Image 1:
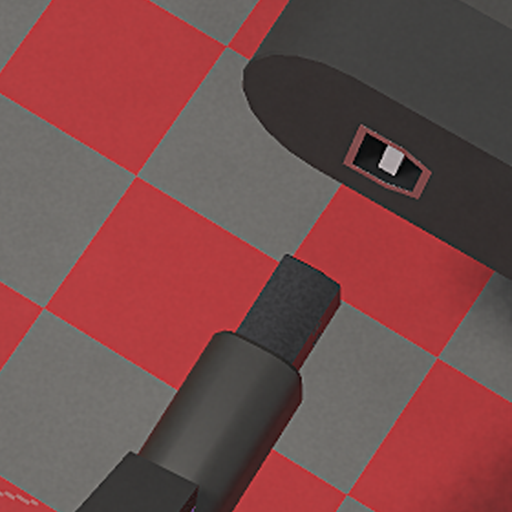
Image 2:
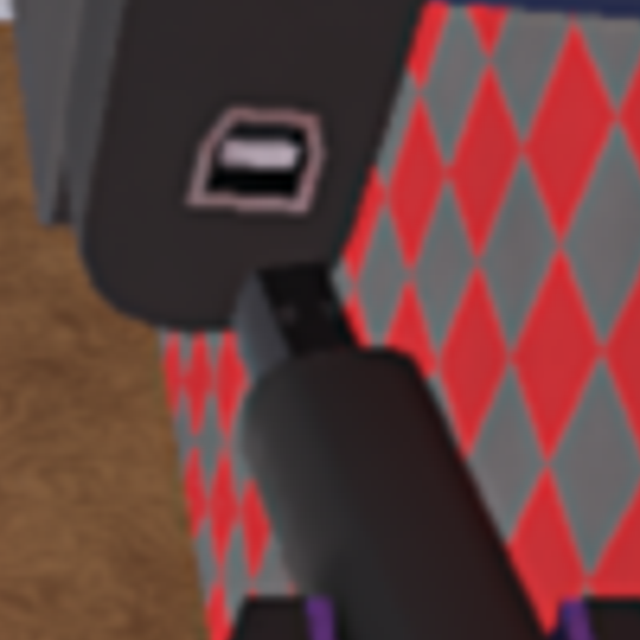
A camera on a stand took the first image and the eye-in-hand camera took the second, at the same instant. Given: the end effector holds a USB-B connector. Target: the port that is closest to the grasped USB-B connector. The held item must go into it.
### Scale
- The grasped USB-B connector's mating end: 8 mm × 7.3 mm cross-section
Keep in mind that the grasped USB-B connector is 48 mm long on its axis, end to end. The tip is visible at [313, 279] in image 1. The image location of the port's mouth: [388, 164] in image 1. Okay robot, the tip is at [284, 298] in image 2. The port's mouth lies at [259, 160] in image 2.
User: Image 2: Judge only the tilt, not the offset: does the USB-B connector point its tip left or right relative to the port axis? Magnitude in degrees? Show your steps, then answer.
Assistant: Tip at [284, 298]
30 mm back along its center line: [405, 585]
If it were straight, that would be at [357, 585]
The difference has a component of 46.4 px right
At about 14.81 px/mm, that's 46.4 / 14.81 = 3.1 mm
Its rear end leans asin(3.1 / 30) = 6° that way, so its tip points left
Answer: left, 6 degrees

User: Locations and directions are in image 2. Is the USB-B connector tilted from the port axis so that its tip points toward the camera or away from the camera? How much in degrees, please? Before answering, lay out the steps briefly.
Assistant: Tip at [284, 298]
30 mm back along its center line: [405, 585]
If it were straight, that would be at [357, 585]
The difference has a component of 13.6 px away from the camera
At about 9.2 px/mm, that's 13.6 / 9.2 = 1.5 mm
Its rear end leans asin(1.5 / 30) = 3° that way, so its tip points toward the camera
Answer: toward, 3 degrees

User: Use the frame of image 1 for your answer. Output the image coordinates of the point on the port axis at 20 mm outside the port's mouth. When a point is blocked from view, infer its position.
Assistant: [304, 296]

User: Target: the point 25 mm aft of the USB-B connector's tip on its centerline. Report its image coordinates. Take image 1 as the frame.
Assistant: [201, 456]

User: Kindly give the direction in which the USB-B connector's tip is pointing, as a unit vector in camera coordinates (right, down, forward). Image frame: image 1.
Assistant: [0.54, -0.83, 0.15]

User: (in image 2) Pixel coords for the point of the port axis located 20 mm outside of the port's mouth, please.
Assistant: [300, 315]

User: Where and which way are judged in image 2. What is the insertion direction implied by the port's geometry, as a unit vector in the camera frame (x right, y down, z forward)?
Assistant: [-0.09, -0.75, 0.66]

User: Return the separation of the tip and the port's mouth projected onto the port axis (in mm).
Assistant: 18.0 mm

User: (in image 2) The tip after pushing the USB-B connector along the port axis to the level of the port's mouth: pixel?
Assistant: [248, 159]

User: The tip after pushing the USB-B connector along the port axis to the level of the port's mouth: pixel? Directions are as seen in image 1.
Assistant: [390, 160]
